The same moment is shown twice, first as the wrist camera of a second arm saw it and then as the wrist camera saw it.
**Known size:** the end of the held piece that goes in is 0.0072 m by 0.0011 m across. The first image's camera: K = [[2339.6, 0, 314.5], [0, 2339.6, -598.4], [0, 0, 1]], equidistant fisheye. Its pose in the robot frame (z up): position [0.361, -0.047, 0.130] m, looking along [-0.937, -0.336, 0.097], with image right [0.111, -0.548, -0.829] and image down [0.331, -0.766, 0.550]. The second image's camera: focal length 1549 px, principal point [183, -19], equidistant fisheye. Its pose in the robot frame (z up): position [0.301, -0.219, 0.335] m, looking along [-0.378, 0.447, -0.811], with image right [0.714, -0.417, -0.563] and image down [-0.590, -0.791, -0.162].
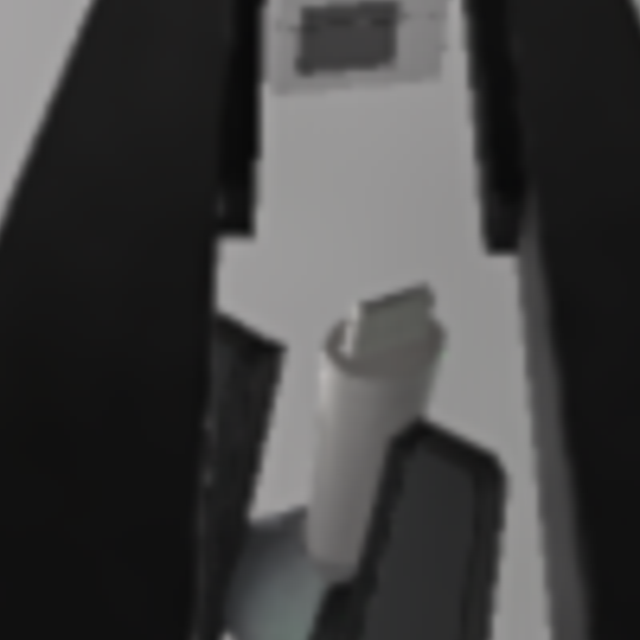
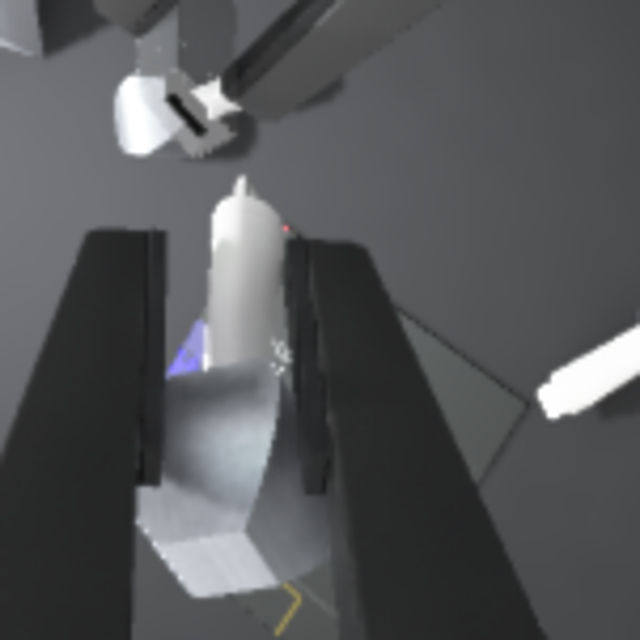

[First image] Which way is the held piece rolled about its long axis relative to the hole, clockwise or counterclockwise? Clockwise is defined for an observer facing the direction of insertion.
Clockwise
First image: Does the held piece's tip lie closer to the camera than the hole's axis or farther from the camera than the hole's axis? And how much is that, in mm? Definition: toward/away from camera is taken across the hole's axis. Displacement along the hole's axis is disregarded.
Closer, 6 mm
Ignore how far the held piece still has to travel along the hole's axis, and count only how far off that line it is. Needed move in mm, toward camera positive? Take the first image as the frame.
-6 mm
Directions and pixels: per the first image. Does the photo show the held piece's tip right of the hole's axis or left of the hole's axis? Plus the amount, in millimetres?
Right, 6 mm
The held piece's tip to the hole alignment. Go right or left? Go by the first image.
Left
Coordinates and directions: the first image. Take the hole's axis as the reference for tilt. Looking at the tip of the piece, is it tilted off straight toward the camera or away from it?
Toward
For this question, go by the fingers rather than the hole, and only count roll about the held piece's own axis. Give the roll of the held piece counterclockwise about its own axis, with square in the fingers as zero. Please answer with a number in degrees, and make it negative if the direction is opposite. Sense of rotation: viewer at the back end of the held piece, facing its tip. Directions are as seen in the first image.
26
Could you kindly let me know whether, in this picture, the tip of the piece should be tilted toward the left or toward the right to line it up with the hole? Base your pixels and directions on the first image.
The tip should be tilted toward the left.
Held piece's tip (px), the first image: [394, 297]
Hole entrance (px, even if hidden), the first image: [344, 65]
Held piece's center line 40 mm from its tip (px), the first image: [338, 596]
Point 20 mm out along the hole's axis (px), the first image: [324, 263]
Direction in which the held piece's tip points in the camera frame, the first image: [0.10, -0.91, -0.41]
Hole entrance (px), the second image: [186, 115]
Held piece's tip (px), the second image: [252, 196]
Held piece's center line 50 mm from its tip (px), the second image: [220, 550]
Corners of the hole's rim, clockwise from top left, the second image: [164, 99], [173, 94], [207, 132], [198, 137]
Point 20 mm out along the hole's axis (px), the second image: [183, 218]
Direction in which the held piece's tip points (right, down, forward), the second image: [0.09, -0.57, 0.82]
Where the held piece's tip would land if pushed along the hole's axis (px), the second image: [249, 106]
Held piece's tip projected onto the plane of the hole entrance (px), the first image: [416, 118]
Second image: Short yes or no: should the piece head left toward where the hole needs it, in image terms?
Yes
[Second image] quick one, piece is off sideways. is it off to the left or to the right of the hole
to the right
